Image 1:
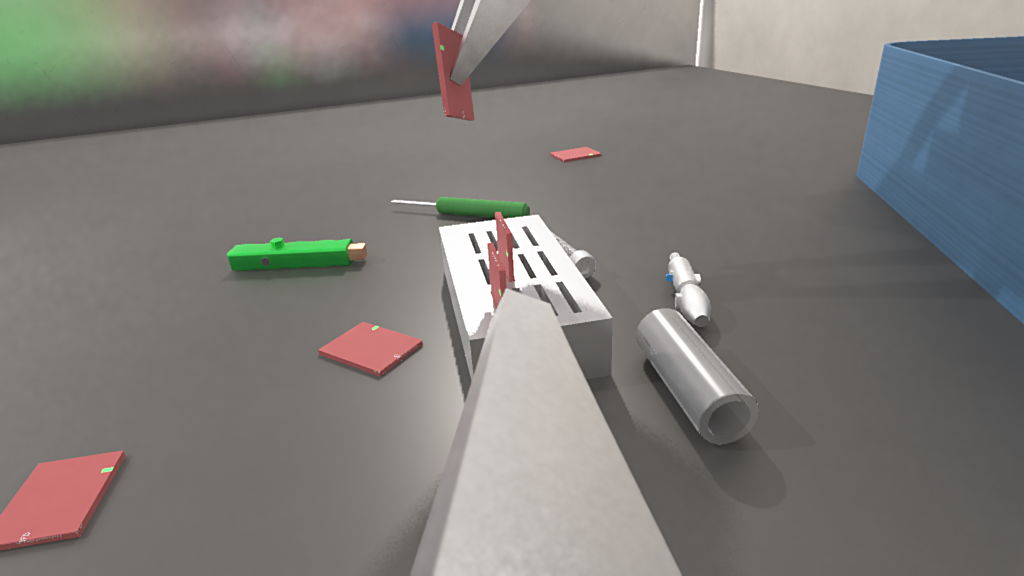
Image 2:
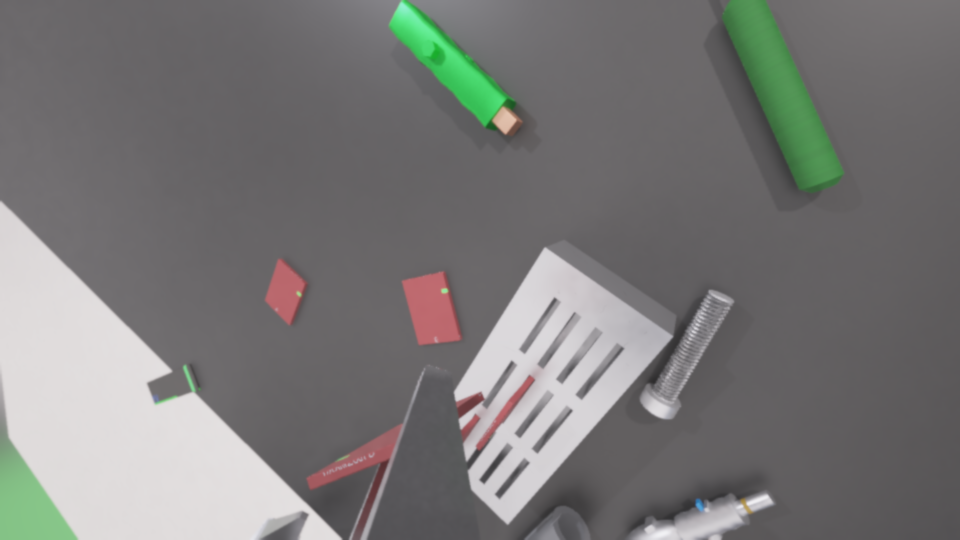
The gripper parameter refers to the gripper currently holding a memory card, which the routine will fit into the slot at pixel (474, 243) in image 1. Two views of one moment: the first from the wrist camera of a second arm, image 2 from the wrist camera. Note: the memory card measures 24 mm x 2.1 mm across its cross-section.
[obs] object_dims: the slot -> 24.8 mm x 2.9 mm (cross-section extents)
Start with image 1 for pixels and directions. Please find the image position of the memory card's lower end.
(460, 118)
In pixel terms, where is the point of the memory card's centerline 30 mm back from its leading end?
(449, 35)
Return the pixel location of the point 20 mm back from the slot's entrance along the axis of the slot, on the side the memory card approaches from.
(470, 198)
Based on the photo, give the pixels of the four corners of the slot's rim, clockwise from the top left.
(467, 233), (473, 232), (482, 253), (475, 254)
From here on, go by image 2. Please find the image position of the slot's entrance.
(539, 326)
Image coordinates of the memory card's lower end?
(440, 412)
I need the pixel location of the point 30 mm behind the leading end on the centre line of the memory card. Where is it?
(369, 458)
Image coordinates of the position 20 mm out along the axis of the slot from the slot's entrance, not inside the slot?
(516, 346)
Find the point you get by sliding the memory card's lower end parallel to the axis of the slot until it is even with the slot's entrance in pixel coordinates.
(524, 339)
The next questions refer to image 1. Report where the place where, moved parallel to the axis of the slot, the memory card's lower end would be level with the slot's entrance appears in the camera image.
(472, 250)
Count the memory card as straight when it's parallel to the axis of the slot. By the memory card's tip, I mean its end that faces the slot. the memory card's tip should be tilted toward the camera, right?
no
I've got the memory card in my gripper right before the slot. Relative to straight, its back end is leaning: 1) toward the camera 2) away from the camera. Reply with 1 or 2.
2
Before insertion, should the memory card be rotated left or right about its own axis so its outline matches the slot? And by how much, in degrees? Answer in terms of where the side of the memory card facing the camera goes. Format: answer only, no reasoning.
right, 29 deg
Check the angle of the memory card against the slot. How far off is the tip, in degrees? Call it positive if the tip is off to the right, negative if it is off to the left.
+2°
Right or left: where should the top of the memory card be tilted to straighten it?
right
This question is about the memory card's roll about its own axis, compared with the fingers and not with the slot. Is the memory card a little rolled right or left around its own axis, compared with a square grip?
left
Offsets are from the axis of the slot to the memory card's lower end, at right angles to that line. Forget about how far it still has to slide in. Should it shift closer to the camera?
No
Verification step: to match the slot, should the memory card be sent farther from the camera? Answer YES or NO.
YES
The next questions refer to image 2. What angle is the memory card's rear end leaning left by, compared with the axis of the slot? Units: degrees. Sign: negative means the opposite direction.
-9
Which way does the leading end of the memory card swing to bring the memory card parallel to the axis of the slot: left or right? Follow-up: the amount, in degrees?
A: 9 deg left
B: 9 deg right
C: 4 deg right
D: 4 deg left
B
